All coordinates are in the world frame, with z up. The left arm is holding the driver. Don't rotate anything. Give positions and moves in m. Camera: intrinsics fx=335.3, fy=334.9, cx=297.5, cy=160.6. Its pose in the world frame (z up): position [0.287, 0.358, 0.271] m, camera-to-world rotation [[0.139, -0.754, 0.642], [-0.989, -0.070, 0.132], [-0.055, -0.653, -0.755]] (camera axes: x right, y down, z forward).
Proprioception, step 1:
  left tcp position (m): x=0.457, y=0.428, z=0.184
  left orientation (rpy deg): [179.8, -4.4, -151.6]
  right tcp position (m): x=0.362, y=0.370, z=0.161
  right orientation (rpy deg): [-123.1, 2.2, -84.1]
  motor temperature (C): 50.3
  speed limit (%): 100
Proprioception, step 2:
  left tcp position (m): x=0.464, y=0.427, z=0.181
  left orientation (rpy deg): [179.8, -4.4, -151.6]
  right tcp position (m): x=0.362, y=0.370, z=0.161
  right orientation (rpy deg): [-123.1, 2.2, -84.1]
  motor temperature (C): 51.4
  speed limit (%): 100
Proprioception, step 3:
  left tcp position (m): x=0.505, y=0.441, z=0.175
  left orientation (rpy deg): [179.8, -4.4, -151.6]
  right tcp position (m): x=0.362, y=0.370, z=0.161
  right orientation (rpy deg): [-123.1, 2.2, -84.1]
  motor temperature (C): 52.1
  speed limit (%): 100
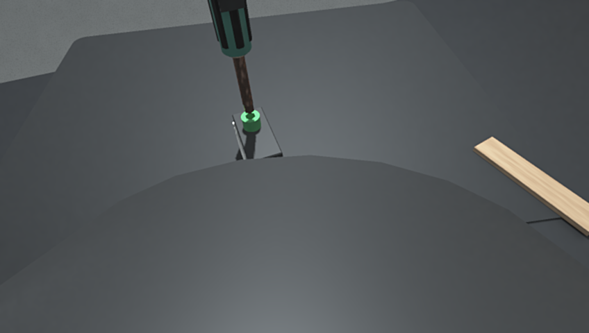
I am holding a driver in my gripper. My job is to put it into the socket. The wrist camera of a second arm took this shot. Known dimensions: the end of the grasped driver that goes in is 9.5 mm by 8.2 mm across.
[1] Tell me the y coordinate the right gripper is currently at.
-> 0.370
